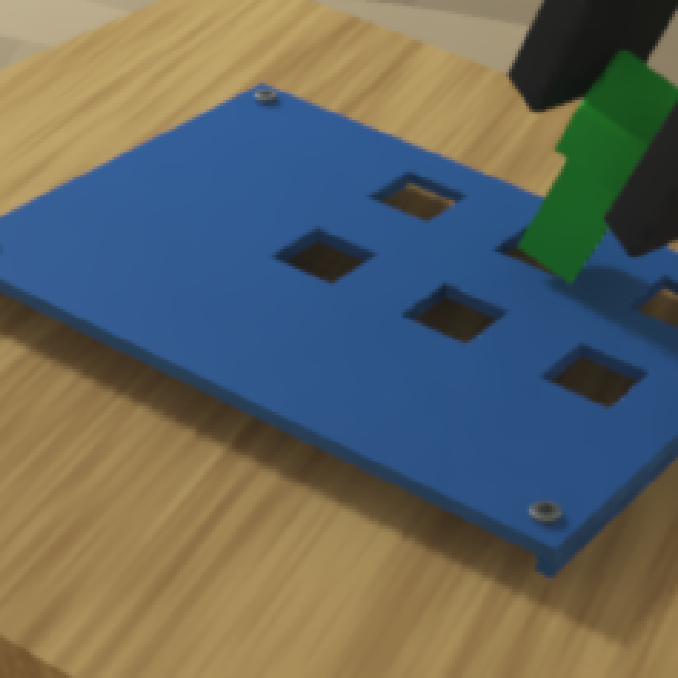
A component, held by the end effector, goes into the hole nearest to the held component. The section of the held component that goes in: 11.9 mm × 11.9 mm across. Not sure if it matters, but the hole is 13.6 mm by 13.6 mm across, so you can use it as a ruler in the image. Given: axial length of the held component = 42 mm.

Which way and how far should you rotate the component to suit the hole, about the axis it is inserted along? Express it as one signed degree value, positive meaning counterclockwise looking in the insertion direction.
-9°
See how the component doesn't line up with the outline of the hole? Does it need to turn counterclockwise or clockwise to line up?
clockwise
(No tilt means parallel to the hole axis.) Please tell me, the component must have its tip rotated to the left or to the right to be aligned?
To the right.
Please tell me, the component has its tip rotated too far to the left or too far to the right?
Too far to the left.
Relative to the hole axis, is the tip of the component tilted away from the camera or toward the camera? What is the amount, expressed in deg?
away, 23°
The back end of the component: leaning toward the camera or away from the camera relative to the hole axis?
toward
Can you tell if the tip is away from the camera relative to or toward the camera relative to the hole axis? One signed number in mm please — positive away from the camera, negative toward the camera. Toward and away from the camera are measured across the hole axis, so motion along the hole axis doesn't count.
-5.1
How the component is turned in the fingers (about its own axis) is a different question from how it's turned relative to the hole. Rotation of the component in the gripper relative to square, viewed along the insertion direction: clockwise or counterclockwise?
Counterclockwise
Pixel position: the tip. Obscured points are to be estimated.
(557, 247)
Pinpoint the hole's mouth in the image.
(545, 248)
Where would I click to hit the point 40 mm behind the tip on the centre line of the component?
(640, 109)
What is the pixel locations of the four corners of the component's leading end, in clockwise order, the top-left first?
(547, 213), (593, 245), (568, 281), (521, 248)
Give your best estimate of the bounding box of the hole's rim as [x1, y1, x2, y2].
[494, 221, 594, 275]
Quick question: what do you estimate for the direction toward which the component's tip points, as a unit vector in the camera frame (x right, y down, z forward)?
[-0.34, 0.37, 0.87]
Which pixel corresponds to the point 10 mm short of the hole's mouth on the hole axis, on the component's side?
(549, 200)
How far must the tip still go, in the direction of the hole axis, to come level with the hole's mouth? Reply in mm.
3.4 mm
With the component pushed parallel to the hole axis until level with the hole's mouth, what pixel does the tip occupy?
(555, 263)
